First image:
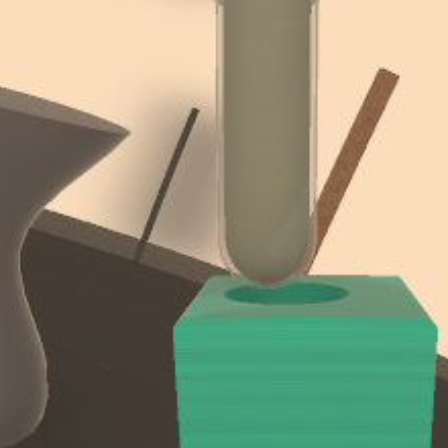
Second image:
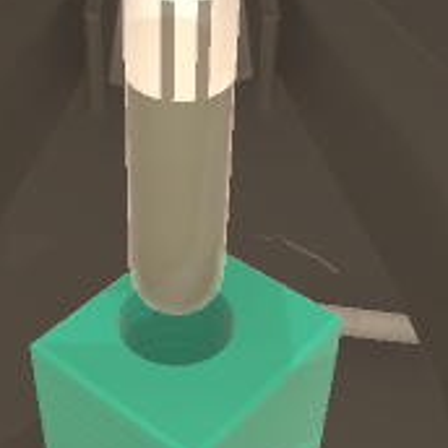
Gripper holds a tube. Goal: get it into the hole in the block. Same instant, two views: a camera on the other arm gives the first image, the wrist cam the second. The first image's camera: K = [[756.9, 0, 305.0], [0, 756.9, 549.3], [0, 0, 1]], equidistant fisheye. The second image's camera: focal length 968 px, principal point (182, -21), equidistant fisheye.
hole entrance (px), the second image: (176, 320)
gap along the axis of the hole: 0 mm
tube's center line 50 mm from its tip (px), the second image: (180, 33)
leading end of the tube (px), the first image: (267, 287)
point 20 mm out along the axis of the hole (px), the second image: (176, 228)
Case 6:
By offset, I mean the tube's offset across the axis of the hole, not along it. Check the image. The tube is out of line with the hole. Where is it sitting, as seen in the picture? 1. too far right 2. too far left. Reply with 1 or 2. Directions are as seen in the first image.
2
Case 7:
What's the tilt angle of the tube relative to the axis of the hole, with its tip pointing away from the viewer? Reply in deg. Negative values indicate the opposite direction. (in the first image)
0
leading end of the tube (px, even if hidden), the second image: (176, 299)
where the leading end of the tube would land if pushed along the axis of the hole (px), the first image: (267, 288)
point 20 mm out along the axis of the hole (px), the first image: (285, 158)
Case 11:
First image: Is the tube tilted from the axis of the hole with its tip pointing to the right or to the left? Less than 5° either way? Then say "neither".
neither
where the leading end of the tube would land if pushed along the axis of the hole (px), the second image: (176, 300)
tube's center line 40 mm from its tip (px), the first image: (266, 28)
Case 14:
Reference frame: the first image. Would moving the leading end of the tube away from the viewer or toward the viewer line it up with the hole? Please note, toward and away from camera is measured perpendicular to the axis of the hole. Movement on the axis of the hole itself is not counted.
toward
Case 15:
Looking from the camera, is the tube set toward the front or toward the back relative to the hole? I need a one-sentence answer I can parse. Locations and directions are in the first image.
It is set toward the back.
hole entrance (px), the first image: (286, 292)
